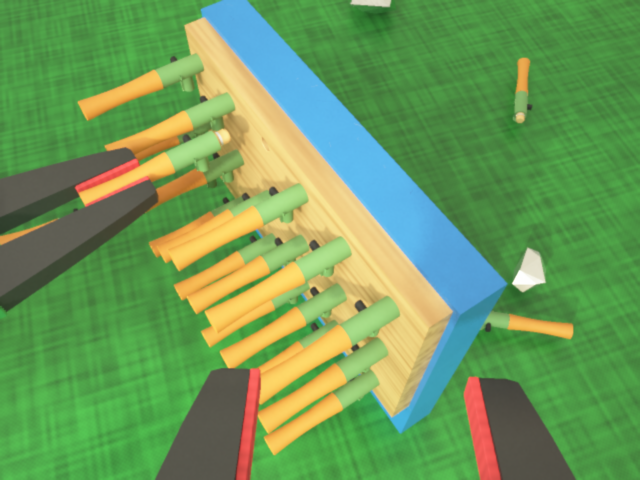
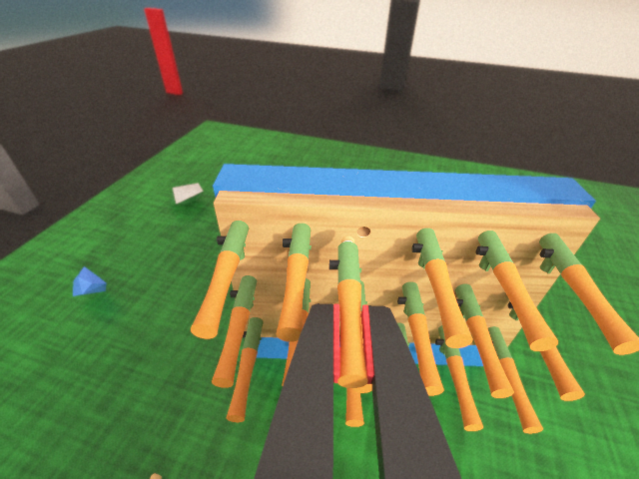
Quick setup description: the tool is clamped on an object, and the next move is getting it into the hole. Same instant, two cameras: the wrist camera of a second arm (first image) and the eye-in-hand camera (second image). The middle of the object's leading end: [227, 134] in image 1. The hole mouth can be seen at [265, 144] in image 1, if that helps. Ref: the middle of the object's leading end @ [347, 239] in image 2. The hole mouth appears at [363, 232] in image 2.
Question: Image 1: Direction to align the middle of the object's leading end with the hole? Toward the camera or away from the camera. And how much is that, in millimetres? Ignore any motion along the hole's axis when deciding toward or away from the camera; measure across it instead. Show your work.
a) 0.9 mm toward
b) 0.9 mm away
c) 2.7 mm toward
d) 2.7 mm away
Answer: Image 1: leading end at [227, 134], hole at [265, 144]
Image 2: leading end at [347, 239], hole at [363, 232]
Let g be the gap along the axis, d the offset away from image 1's camera, and s the offset downward in image 1
s ≈ -9.1 mm
In image 1 it looks 10.8 mm out along the axis: 0.96 g + 0.29 d + 0.01 s = 10.8
In image 2 it looks -6.6 mm across the axis (right is positive): -0.76 d + 0.65 s = -6.6
Solving: g = 11.1 mm, d = 0.9 mm
=> a

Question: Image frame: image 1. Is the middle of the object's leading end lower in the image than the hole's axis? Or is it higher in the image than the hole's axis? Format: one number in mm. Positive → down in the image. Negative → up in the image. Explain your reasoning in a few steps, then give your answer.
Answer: Leading end at [227, 134], hole at [265, 144]
Gap along the axis ≈ 11.0 mm
Pushed straight in, it lands at [253, 122]
Its miss has a component of 24.8 px up in the image
Scale that way ≈ 2.72 px/mm
Offset = 24.8 / 2.72 = 9.1 mm
=> -9.1

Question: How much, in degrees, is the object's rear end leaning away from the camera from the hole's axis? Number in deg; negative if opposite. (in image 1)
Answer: 1
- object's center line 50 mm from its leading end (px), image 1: [100, 195]
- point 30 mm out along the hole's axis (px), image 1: [193, 179]
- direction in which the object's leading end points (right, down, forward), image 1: [0.84, -0.47, 0.28]
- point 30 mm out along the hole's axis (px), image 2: [369, 286]
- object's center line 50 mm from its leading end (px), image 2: [351, 360]
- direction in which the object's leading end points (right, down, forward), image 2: [0.02, -0.66, 0.75]
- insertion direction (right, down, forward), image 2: [0.02, -0.65, 0.76]
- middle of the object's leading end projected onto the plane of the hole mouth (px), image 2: [346, 222]

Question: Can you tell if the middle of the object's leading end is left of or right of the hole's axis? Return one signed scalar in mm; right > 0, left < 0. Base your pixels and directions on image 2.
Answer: -6.8

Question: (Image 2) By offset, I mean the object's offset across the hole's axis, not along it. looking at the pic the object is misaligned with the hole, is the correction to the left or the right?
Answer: to the right
